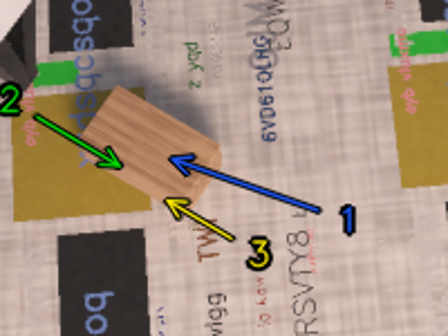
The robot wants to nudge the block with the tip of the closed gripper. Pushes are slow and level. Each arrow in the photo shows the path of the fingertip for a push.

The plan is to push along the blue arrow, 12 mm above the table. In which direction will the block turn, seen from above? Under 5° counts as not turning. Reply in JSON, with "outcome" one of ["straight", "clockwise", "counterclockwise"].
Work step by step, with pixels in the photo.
The push goes from [318, 210] to [172, 159].
In the photo, it goes mostly left.
The center of mass is at [151, 151].
The push's line passes through the center of mass.
Pushing left, through the center of mass, slides it with almost no turn.
Answer: {"outcome": "straight"}
